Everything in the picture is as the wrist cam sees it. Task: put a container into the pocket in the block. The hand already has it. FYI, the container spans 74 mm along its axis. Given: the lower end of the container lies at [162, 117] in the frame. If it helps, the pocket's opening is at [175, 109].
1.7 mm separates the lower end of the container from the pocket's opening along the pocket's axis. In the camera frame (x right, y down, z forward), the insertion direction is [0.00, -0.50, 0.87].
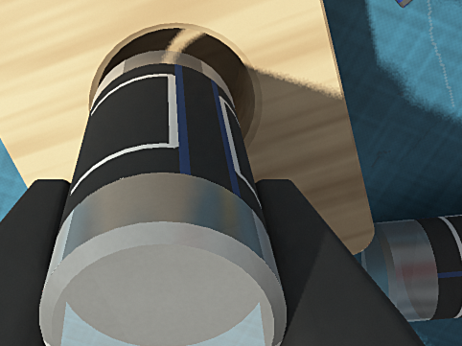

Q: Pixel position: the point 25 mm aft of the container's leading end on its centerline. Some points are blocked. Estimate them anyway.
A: [162, 166]

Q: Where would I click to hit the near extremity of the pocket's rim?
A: [174, 29]

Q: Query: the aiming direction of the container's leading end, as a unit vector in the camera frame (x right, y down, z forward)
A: [0.00, -0.51, 0.86]

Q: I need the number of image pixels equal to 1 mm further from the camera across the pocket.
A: 3.8

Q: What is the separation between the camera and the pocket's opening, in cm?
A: 14.8 cm

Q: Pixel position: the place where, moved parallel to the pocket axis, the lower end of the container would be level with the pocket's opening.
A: [162, 114]

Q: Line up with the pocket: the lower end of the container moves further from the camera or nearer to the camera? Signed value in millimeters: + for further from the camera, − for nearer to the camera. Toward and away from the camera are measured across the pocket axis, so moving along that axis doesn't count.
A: -1.2

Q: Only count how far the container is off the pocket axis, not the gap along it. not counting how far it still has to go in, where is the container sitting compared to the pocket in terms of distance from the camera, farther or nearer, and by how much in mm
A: farther, 1.2 mm

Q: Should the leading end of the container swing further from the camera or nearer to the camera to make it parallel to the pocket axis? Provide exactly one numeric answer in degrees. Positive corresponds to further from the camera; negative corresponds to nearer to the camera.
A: 0

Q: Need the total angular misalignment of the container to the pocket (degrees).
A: 0
